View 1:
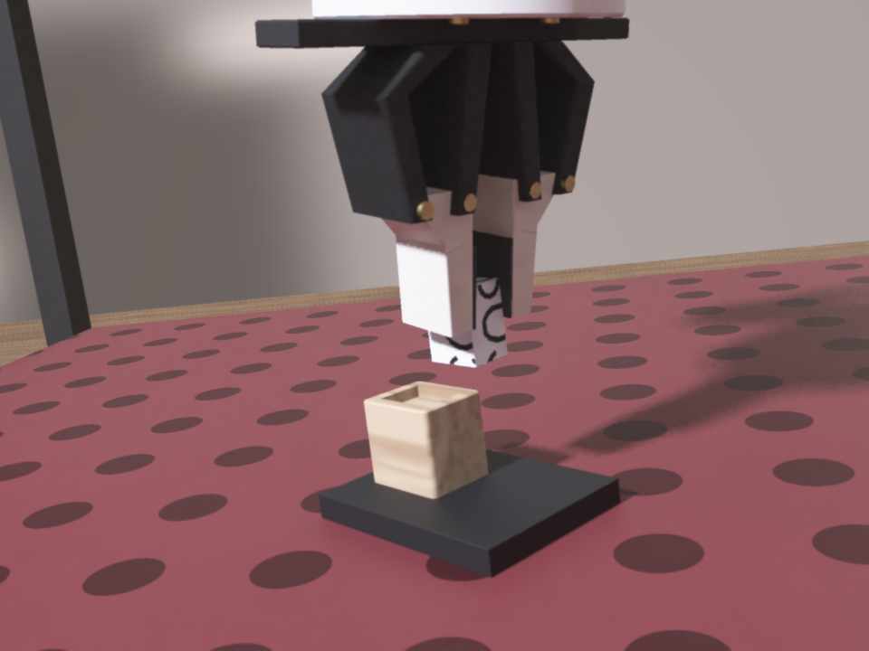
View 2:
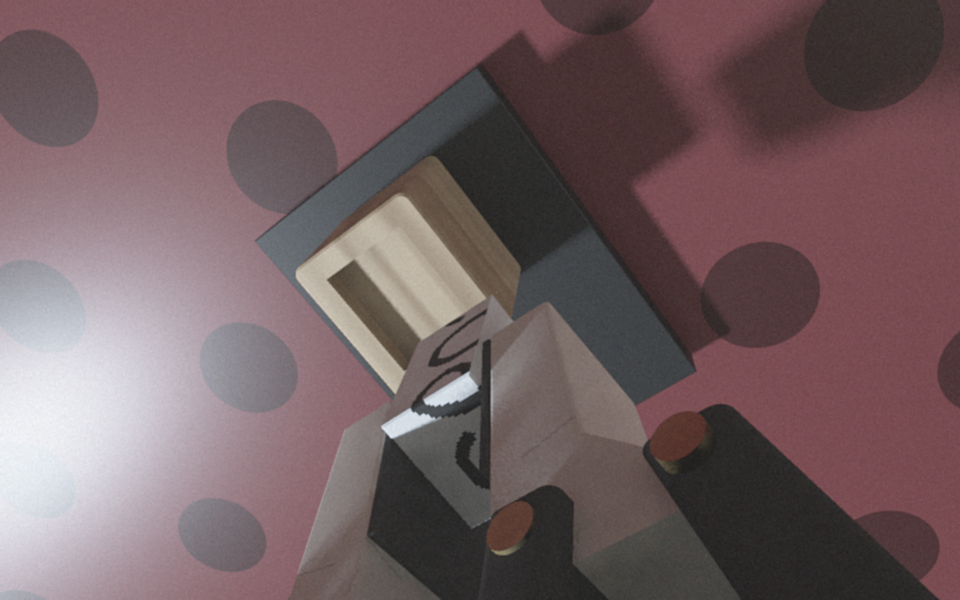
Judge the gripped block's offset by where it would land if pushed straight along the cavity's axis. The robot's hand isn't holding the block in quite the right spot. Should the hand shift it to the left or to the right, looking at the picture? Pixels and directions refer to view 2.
It should shift it to the left.
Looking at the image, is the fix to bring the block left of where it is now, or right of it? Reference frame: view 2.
The fix is to bring it left.
